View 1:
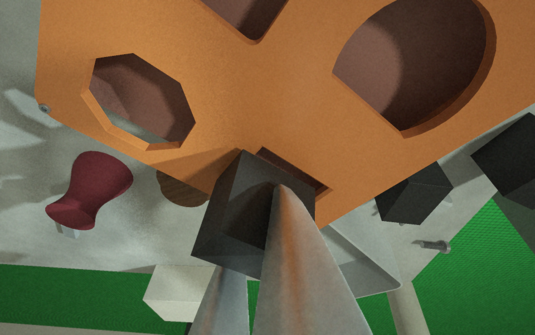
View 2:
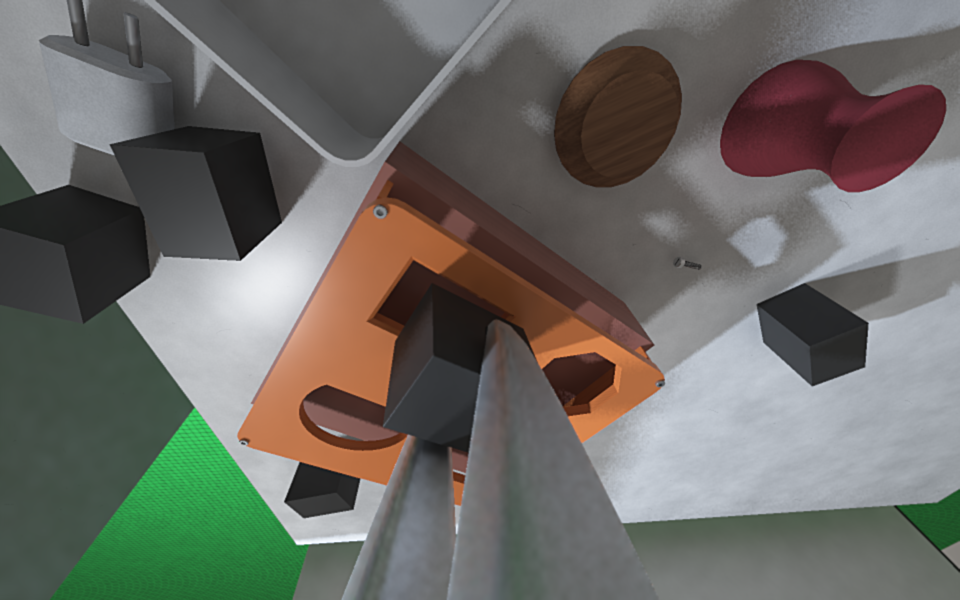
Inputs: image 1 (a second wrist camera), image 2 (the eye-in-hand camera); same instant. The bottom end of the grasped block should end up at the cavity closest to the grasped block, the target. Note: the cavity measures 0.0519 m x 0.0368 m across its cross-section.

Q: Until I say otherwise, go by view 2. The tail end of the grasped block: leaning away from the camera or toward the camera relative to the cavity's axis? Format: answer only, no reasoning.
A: toward
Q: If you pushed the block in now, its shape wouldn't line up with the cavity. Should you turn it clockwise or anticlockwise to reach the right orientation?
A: Turn it clockwise.
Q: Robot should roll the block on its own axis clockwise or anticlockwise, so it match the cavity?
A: clockwise
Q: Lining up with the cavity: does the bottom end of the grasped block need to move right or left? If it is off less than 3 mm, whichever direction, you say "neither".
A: left
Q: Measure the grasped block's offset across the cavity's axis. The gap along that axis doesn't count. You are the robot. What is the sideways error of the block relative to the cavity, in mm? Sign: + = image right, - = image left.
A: +8.7 mm
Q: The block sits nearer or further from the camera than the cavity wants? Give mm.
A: Further, 6.0 mm.
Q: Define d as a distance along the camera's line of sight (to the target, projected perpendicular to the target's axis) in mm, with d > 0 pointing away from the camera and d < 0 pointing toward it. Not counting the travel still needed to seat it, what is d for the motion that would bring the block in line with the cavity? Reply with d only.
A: -6.0
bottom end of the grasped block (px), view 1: x=264, y=183
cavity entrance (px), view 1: x=278, y=187
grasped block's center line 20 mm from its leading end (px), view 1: x=259, y=212
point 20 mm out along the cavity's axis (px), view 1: x=277, y=213
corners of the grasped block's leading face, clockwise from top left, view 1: x=243, y=148, x=315, y=188, x=281, y=211, x=216, y=179
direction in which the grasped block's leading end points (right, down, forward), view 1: [0.13, -0.74, 0.66]
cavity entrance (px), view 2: x=441, y=319
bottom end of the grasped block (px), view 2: x=460, y=334
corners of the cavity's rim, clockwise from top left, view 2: x=413, y=262, x=510, y=317, x=464, y=364, x=372, y=320
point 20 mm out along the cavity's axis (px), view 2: x=440, y=348
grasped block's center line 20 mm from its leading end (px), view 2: x=464, y=362
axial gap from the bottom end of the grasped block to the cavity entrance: 3.8 mm
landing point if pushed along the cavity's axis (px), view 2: x=460, y=329
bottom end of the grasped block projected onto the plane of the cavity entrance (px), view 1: x=265, y=179
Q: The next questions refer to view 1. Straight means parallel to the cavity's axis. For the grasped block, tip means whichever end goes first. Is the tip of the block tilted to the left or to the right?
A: The tip is tilted to the right.
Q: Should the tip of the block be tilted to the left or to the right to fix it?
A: The tip should be tilted to the left.
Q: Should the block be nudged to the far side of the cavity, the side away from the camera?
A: Yes
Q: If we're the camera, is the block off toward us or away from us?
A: toward us
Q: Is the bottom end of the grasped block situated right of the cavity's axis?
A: no
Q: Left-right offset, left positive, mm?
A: 8.5 mm
